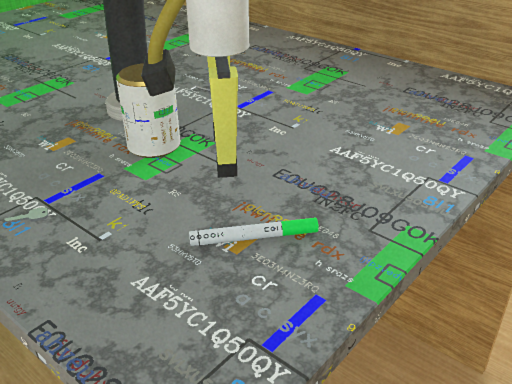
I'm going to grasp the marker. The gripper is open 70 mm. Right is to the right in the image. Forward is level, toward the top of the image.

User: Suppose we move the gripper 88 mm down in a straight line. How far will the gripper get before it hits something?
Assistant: About 69 mm
